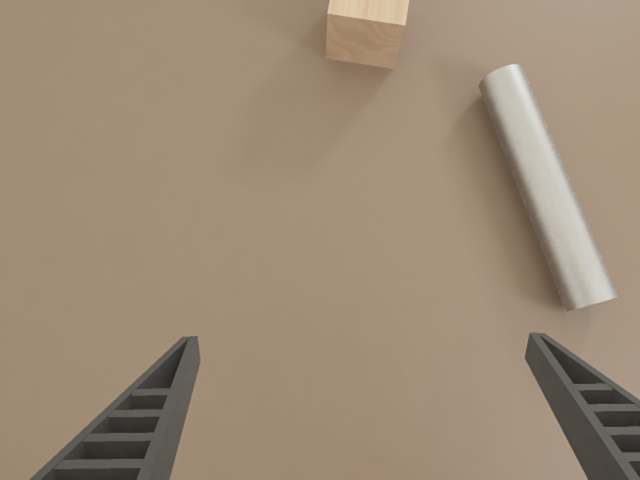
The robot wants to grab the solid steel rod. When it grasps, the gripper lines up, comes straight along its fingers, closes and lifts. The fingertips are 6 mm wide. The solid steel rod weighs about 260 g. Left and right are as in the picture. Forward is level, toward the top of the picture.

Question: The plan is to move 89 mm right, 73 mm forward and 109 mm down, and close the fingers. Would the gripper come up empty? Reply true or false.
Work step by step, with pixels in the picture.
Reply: Open fingertips: (472, 186) and (622, 185)
Their height above the table: 13 mm
Way in: clear.
The fingers overlap it by 12 mm from their tips.
Width at the pads: 20 mm
Once gripped, the pads press on it about 20° from head-on.
Weight: about 260 g
Center of mass: (543, 185)
The pads can hold that.
Answer: false

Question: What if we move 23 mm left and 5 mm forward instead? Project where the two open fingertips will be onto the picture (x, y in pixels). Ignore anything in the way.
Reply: (81, 320) and (407, 317)

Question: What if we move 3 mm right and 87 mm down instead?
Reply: (258, 361) and (440, 359)
